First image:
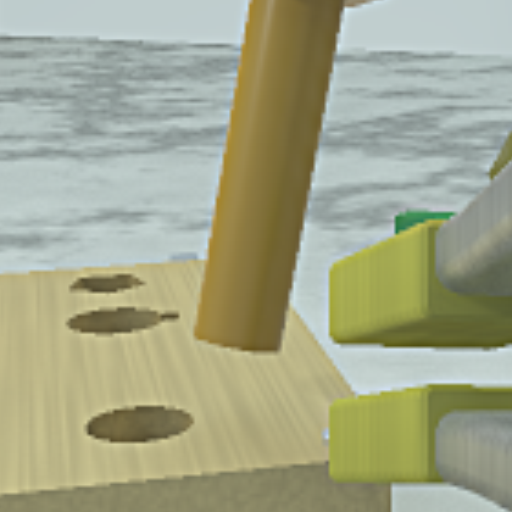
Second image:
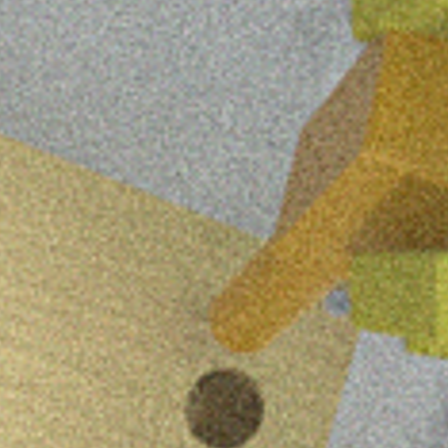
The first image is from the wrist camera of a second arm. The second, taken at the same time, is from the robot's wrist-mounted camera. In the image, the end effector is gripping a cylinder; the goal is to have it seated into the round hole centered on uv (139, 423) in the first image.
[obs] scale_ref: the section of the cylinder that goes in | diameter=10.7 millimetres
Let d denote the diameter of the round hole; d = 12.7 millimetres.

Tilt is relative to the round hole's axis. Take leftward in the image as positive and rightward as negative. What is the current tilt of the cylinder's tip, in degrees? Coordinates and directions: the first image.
13.4°
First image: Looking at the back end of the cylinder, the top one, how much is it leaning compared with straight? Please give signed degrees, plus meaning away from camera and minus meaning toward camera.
+7.8°
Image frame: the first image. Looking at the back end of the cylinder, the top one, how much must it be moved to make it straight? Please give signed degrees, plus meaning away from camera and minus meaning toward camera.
-7.8°
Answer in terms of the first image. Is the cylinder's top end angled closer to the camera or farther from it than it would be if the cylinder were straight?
It's angled farther from the camera.
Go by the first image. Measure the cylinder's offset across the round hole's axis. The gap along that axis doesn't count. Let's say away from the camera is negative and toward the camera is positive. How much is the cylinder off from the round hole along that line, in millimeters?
-5 mm
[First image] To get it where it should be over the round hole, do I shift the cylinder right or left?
left
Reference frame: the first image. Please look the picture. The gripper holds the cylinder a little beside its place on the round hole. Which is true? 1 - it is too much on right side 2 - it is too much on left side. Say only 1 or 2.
1
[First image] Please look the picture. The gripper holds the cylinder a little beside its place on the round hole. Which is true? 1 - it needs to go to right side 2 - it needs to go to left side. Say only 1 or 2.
2
